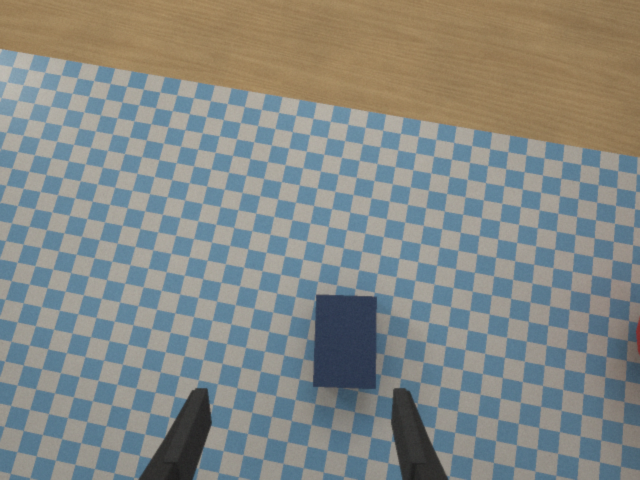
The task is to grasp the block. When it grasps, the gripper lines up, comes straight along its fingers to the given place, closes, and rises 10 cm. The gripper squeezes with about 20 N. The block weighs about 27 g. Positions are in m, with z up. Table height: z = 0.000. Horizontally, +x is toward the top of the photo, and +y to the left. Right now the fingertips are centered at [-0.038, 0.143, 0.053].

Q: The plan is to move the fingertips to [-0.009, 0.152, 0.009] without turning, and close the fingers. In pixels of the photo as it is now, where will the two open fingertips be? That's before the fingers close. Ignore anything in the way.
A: [219, 329] and [359, 329]

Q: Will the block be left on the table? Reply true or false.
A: true
